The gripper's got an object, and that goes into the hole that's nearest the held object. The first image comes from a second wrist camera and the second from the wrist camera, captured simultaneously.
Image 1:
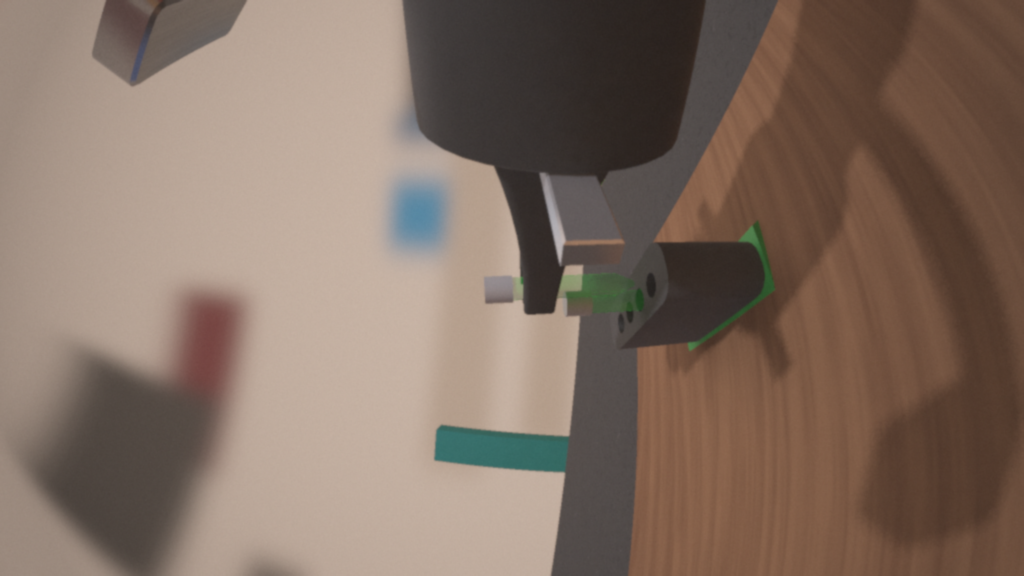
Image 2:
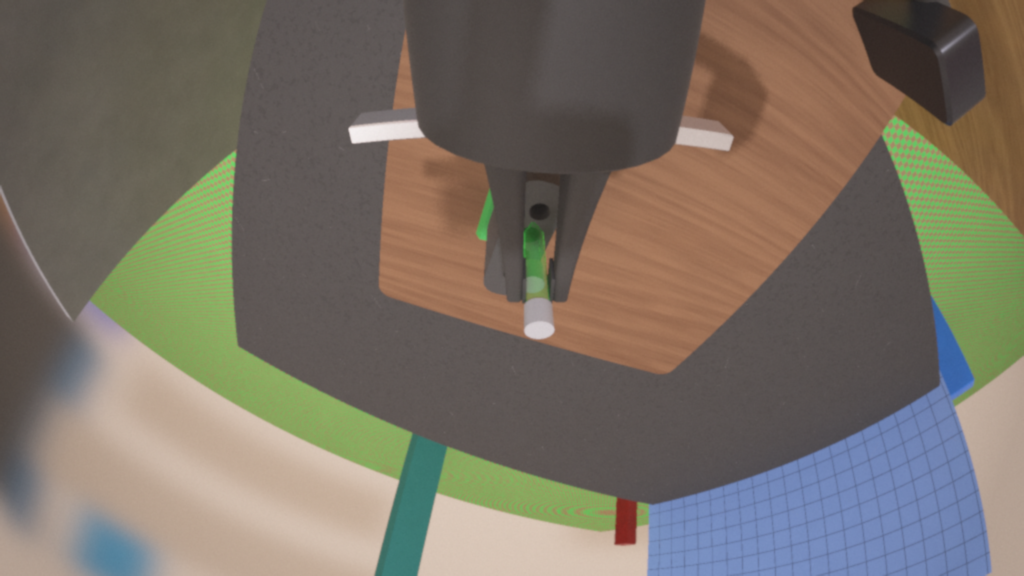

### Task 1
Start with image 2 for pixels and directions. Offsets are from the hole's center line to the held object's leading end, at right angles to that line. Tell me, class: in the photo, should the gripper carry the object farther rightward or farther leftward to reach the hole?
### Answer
It should carry it farther rightward.

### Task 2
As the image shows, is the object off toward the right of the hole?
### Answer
No

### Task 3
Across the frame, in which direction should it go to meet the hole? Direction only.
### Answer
right

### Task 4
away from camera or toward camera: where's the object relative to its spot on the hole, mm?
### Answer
away from camera, 2.0 mm

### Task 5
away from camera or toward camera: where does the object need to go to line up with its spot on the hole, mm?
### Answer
toward camera, 2.0 mm
